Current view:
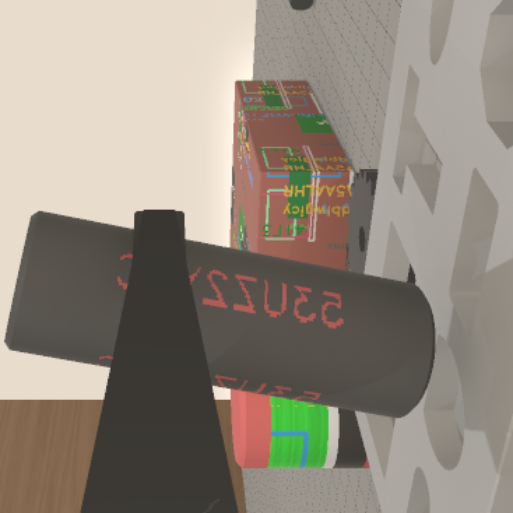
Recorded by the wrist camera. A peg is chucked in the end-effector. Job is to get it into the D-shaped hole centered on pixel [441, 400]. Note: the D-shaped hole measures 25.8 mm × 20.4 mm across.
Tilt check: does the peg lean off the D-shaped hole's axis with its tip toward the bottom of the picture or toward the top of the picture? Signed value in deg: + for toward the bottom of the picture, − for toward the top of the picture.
9
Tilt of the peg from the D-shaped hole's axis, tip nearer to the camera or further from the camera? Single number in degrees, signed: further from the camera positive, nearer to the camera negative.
10
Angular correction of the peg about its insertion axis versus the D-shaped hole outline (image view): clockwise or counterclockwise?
counterclockwise
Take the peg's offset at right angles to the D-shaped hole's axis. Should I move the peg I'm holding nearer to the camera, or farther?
I should move it farther.
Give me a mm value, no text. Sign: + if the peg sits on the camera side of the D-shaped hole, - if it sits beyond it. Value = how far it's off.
10.4
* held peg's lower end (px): [407, 350]
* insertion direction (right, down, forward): [1.00, 0.00, 0.00]
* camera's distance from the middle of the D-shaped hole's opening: 18.6 cm
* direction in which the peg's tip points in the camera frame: [0.97, 0.20, 0.11]
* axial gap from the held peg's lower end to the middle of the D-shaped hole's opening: 8.9 mm
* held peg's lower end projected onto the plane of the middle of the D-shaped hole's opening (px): [453, 350]
